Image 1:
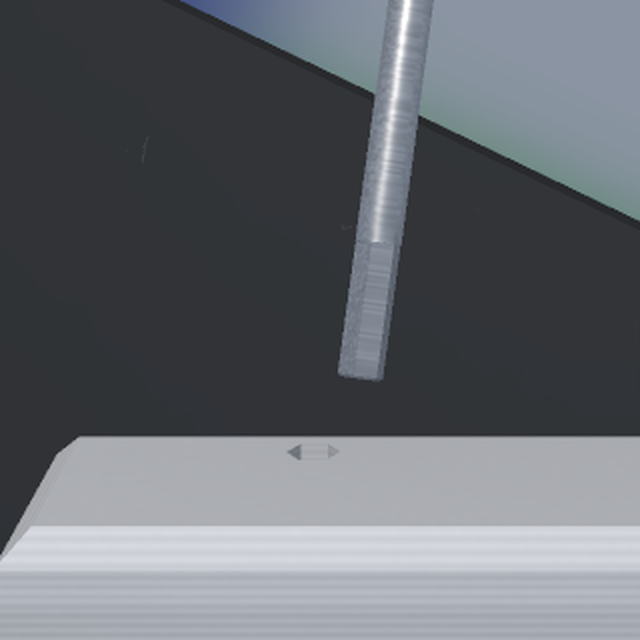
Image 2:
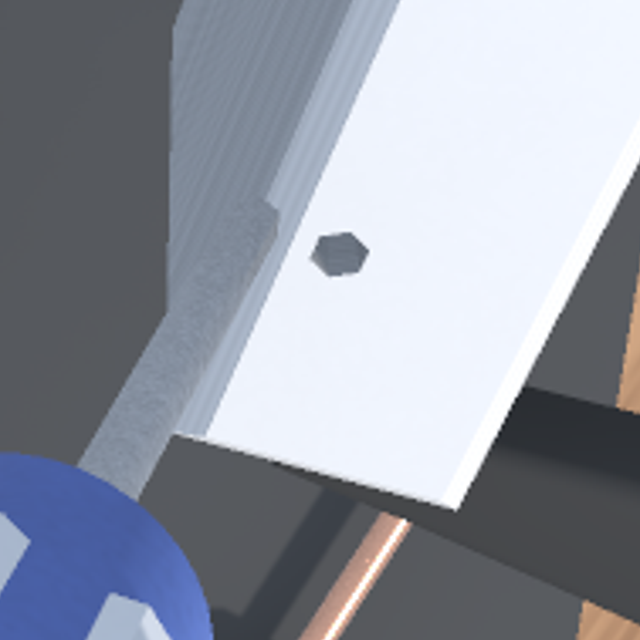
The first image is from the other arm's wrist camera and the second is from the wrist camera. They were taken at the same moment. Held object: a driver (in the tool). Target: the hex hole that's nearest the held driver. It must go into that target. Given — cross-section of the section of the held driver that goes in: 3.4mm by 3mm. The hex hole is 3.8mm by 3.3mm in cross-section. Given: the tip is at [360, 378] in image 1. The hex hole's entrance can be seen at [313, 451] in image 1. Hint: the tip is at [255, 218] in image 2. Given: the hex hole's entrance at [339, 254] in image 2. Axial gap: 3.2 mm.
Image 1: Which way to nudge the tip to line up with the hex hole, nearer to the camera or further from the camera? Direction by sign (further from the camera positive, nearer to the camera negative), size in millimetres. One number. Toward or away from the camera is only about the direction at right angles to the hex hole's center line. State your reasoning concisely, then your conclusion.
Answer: Image 1: tip at [360, 378], hex hole at [313, 451]
Image 2: tip at [255, 218], hex hole at [339, 254]
Let g be the gap along the axis, d the offset away from image 1's camera, and s the offset to the right in image 1
s ≈ 3.4 mm
In image 1 it looks 5.2 mm out along the axis: 0.94 g + 0.34 d - 0.01 s = 5.2
In image 2 it looks -4.9 mm across the axis (right is positive): -0.94 d + 0.35 s = -4.9
Solving: g = 3.2 mm, d = 6.5 mm
Answer: -6.5

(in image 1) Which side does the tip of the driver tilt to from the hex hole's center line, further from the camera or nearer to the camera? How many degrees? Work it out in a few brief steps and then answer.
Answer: If it were straight, the driver would be seen about 72° from end-on
It's seen about 89° from end-on
Its tail end leans 89 - 72 = 17° further from the camera, so its tip points nearer to the camera
Answer: nearer, 17°

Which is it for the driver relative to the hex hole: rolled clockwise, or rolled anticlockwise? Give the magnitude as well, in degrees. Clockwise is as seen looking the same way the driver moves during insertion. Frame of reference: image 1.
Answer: anticlockwise, 14°

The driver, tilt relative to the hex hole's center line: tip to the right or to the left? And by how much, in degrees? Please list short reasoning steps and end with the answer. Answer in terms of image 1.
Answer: Tip at [360, 378]
20 mm back along its center line: [396, 111]
If it were straight, that would be at [359, 110]
The difference has a component of 38.8 px to the right
At about 13.59 px/mm, that's 38.8 / 13.59 = 2.9 mm
Its tail end leans asin(2.9 / 20) = 8° that way, so its tip points to the left
Answer: left, 8°

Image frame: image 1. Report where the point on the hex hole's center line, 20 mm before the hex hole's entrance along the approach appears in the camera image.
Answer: [311, 171]

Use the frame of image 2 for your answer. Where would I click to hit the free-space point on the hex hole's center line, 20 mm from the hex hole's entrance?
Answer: [352, 466]

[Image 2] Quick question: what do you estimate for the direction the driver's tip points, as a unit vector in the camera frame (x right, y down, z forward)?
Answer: [0.34, -0.33, 0.88]

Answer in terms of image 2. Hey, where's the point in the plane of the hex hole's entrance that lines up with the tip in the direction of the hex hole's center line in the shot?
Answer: [254, 188]

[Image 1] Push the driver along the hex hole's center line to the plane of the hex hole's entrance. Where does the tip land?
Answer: [360, 420]

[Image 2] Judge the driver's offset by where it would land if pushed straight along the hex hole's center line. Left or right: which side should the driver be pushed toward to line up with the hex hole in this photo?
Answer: right

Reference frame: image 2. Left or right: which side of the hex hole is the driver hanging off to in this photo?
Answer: left
